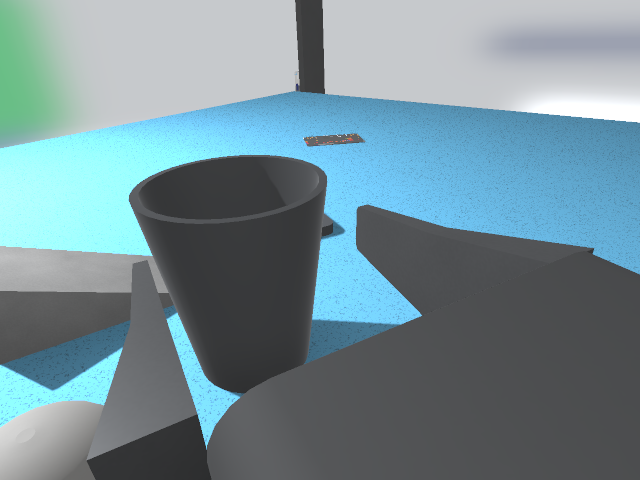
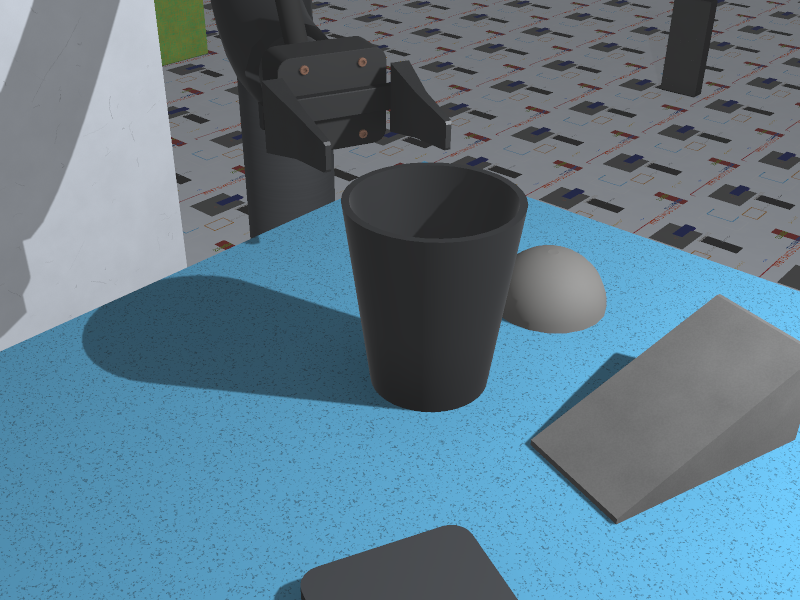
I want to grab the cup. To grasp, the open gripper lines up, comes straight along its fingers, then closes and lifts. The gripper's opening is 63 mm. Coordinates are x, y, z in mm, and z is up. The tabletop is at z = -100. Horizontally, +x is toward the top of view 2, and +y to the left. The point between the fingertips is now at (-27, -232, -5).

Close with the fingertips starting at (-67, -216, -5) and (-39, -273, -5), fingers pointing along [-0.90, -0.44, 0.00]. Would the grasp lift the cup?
No.
